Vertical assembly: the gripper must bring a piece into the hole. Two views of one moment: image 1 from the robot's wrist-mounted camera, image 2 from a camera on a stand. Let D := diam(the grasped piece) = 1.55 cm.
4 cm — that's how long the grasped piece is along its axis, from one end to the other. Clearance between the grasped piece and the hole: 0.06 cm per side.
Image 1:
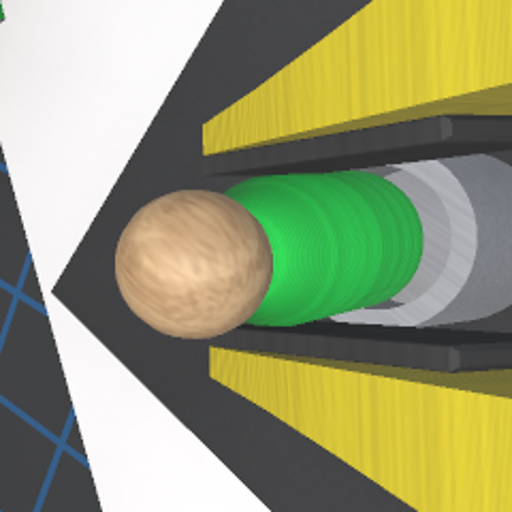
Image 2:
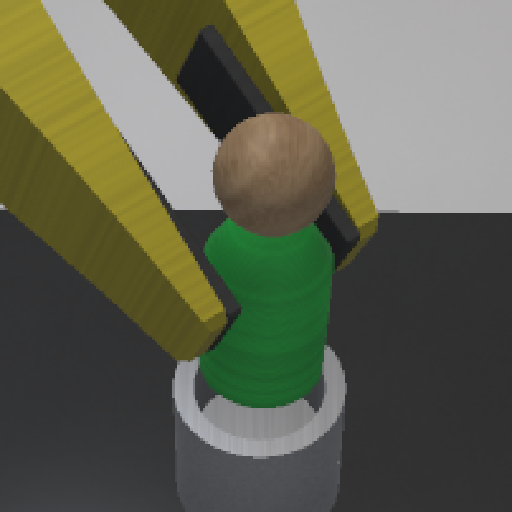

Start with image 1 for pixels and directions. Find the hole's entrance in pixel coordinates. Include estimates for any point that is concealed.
(374, 237)
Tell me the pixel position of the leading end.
(352, 239)
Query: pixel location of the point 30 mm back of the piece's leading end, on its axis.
(207, 261)
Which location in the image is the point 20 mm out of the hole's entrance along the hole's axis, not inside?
(282, 239)
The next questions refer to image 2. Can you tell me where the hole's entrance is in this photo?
(259, 386)
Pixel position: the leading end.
(261, 362)
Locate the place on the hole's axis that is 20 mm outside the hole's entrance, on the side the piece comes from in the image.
(261, 286)
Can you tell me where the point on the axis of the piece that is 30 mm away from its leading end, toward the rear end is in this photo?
(272, 191)
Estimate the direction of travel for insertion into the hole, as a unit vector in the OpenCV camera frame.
[0.02, 0.56, 0.83]
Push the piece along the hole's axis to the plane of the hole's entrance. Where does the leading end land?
(260, 386)
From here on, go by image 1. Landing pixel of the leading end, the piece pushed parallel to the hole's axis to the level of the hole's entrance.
(373, 238)
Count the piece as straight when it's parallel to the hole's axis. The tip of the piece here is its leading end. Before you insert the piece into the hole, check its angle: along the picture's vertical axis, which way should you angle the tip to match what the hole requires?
Down
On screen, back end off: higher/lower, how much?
Lower, 4°
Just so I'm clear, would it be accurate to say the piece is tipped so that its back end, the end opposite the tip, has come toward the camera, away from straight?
Yes
